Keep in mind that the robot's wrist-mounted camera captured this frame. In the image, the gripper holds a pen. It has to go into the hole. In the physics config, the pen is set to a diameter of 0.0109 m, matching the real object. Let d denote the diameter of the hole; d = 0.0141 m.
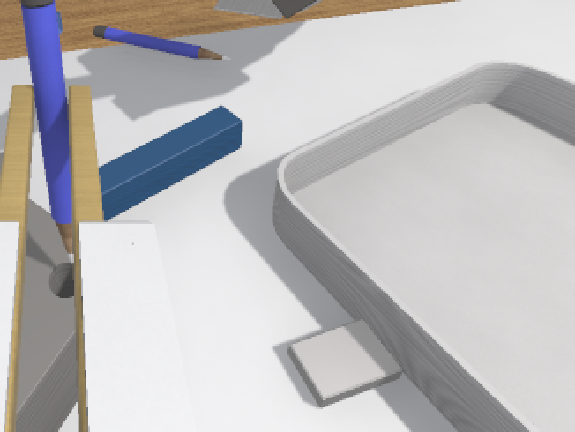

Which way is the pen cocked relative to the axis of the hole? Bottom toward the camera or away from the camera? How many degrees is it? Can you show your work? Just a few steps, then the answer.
Bottom at (72, 262)
50 mm back along its center line: (58, 154)
If it were straight, that would be at (51, 175)
The difference has a component of 20.4 px away from the camera
At about 2.25 px/mm, that's 20.4 / 2.25 = 9.1 mm
Its tail end leans asin(9.1 / 50) = 10° that way, so its bottom points toward the camera
Final answer: toward, 10°

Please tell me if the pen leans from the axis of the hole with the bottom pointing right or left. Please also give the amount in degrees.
left, 5°
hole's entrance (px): (65, 279)
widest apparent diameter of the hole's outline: 36 px
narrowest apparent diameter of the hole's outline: 34 px
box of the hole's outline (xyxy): [48, 262, 83, 298]
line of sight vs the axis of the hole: 30°
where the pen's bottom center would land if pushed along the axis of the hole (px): (75, 276)
